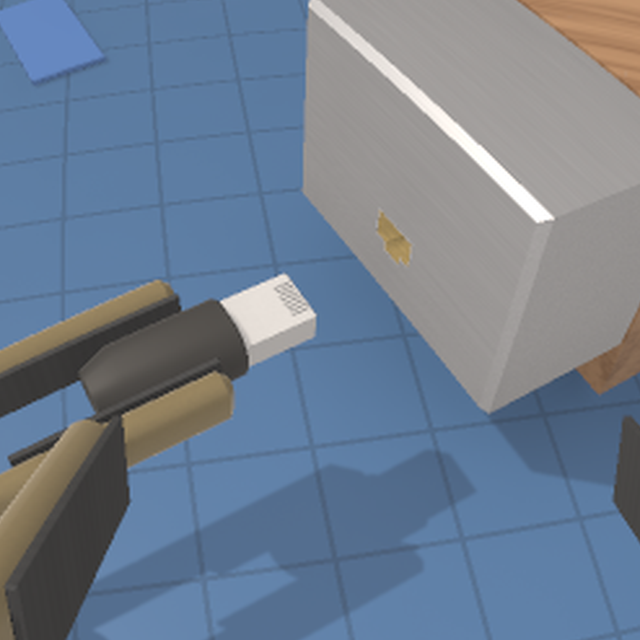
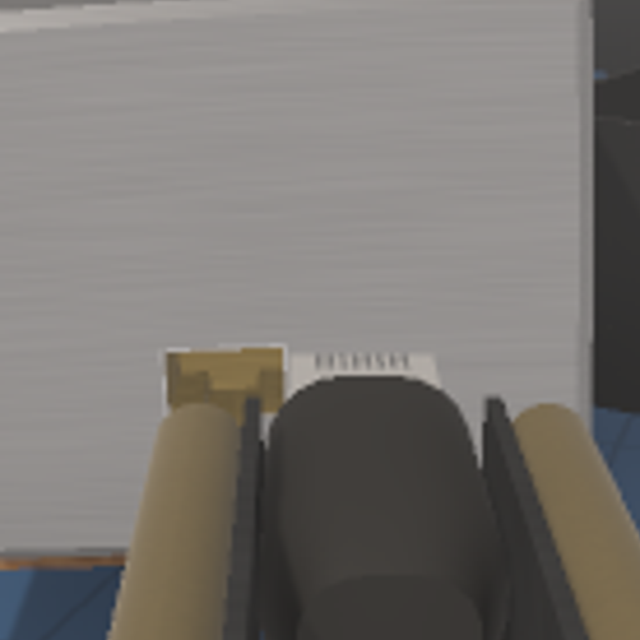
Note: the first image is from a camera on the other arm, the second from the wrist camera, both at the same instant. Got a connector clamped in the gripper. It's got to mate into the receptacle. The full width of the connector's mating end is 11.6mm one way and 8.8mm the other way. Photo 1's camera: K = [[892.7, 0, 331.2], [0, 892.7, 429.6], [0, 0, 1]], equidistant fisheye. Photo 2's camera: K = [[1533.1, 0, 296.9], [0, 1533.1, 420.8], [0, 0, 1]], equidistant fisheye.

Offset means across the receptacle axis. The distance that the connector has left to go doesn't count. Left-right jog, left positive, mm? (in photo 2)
12.3 mm
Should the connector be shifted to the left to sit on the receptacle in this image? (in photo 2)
Yes
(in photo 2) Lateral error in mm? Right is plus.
12.3 mm
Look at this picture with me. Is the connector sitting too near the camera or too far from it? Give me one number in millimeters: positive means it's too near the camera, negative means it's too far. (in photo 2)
+10.4 mm
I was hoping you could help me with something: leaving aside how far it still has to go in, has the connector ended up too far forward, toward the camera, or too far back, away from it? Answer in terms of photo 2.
forward
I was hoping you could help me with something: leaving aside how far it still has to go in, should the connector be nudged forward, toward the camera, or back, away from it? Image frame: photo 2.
back
